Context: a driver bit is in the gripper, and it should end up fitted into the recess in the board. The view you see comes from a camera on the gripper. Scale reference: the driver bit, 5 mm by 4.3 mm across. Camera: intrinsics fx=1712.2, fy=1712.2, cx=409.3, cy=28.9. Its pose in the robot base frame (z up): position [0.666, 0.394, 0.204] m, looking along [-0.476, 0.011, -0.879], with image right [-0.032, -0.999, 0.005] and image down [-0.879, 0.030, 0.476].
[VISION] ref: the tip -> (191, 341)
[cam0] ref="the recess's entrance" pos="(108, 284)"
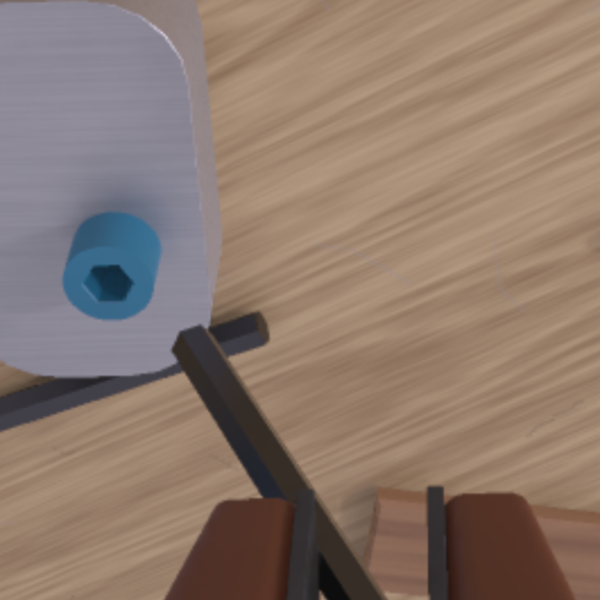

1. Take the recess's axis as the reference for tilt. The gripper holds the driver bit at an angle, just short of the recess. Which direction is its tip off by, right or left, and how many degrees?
Left, 26 degrees
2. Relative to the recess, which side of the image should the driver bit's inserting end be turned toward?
Right
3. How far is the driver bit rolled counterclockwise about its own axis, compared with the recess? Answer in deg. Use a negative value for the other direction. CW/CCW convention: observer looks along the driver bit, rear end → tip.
0
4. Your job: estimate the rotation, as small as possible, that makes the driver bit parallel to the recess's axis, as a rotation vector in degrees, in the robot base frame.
[-27, 0, 0]
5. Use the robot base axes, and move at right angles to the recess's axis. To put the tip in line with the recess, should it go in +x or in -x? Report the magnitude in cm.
0.10 cm +x
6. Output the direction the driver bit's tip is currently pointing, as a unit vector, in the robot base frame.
[0.00, 0.45, -0.89]
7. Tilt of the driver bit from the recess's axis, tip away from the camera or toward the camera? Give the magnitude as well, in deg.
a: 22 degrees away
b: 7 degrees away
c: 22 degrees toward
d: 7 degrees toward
b
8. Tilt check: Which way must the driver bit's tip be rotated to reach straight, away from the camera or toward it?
The tip must be rotated 7° toward the camera.
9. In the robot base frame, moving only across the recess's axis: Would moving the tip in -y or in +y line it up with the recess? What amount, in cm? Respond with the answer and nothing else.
1.04 cm +y
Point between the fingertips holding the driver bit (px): (373, 554)
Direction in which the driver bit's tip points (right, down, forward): [-0.46, -0.41, 0.79]
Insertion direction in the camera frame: [0.00, -0.48, 0.88]
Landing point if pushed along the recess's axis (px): (200, 288)
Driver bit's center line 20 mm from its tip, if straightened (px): (169, 470)
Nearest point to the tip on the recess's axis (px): (95, 337)
